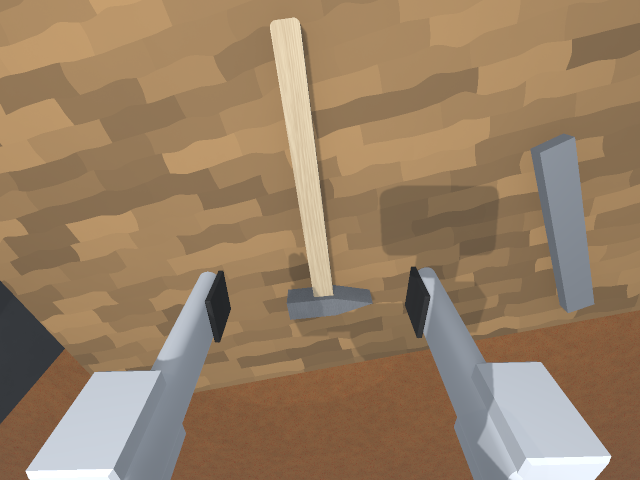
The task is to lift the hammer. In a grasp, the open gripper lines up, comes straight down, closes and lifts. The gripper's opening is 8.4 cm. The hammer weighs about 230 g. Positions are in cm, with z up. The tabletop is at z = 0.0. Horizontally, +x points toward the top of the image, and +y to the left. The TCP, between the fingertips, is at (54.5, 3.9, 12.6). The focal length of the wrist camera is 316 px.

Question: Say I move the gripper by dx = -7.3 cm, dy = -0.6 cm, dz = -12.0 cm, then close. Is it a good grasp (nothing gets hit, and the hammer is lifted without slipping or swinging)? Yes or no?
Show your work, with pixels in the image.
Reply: Open fingertips: (276, 269) and (368, 267)
Their height above the table: 0.6 cm
Way in: clear.
The fingers overlap it by 0.9 cm from their tips.
Width at the pads: 1.9 cm
Once gripped, the pads press on it head-on.
Weight: about 230 g
Center of mass: (320, 286), 1.7 cm horizontally from the middle of where it's gripped
The pads can hold that.
Answer: Yes

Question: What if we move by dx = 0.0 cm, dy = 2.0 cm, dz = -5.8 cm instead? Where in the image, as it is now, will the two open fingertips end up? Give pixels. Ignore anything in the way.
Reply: (216, 231) and (351, 228)

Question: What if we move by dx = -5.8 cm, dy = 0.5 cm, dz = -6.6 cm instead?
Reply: (253, 295) and (366, 293)

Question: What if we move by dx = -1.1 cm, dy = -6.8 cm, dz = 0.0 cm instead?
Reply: (371, 306) and (542, 302)

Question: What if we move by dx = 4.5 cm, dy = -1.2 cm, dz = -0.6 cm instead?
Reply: (244, 194) and (447, 191)

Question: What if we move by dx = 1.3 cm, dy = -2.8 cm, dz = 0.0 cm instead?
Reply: (286, 265) and (473, 262)

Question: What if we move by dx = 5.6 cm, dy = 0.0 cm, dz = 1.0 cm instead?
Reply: (197, 182) and (436, 178)

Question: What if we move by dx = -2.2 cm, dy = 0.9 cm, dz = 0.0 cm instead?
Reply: (215, 325) and (382, 321)

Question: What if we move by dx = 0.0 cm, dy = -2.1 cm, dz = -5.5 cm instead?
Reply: (282, 233) and (418, 230)
